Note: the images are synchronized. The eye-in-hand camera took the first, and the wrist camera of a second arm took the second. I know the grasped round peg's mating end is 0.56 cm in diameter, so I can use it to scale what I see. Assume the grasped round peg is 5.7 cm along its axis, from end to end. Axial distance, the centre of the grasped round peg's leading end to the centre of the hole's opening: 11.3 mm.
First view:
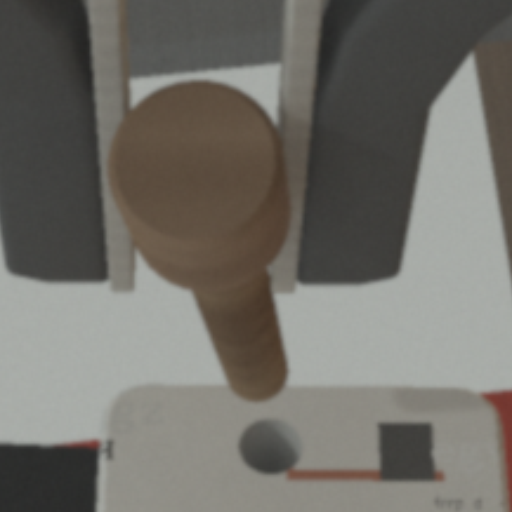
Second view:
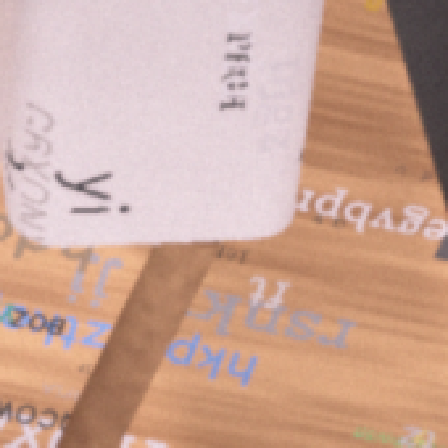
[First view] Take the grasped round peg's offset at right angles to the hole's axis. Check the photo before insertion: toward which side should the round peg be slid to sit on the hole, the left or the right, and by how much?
The right, 1.7 mm
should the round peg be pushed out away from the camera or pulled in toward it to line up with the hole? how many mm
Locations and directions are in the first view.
pulled in toward the camera, 1.2 mm
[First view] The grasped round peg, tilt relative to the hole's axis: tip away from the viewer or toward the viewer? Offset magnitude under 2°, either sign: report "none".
Away
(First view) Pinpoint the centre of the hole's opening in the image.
[270, 446]
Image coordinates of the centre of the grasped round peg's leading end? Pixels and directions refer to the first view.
[257, 371]
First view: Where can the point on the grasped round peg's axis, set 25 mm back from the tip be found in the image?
[236, 302]
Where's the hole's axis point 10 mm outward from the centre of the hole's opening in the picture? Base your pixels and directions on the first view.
[275, 391]
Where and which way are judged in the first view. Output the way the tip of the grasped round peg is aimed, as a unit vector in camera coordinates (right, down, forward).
[0.10, 0.14, 0.98]
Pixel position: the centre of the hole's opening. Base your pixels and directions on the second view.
[188, 122]
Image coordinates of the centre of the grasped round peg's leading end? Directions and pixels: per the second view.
[195, 228]
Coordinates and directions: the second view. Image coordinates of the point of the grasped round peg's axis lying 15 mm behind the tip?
[133, 352]
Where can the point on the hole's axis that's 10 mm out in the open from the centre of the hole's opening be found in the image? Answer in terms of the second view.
[180, 206]
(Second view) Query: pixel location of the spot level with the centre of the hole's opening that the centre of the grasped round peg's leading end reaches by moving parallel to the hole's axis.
[205, 133]
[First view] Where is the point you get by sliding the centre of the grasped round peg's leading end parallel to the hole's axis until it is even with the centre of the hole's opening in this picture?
[252, 434]
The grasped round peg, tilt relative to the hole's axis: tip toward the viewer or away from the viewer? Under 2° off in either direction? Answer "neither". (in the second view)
Away
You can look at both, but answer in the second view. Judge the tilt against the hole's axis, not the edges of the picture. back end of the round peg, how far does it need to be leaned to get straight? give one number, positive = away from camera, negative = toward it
+11°
